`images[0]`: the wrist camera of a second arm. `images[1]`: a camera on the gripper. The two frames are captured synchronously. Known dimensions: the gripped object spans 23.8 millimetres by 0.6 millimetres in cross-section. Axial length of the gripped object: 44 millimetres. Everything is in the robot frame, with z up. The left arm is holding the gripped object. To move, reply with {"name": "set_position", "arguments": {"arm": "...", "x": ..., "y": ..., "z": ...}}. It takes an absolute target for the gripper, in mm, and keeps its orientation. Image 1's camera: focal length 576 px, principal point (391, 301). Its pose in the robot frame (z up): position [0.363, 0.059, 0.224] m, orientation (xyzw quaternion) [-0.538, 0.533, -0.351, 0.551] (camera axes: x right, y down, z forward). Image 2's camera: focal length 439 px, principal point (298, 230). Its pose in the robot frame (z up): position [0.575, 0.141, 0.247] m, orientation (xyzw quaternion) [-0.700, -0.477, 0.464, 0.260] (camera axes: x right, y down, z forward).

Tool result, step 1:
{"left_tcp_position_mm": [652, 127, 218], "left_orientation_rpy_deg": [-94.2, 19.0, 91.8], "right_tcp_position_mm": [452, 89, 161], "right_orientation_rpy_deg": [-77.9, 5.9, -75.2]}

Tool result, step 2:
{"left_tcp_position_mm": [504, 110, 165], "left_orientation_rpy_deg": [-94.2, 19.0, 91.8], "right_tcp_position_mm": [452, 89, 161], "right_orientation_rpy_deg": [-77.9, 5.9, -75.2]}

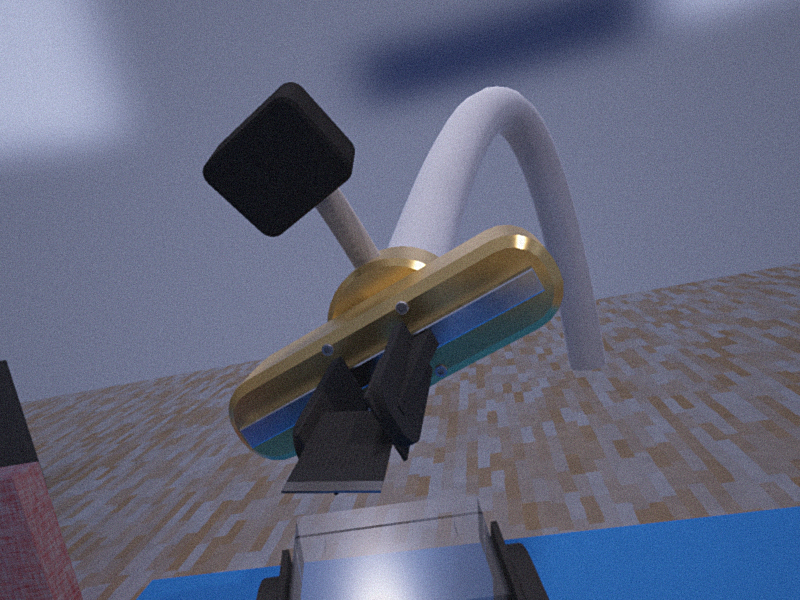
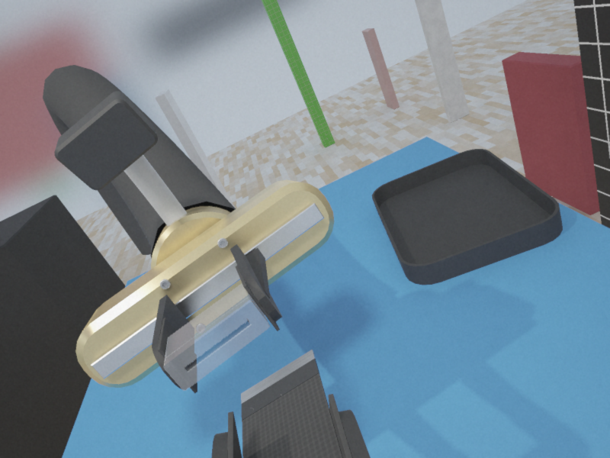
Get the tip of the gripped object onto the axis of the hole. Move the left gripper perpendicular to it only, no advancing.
{"name": "set_position", "arguments": {"arm": "left", "x": 506, "y": 97, "z": 171}}
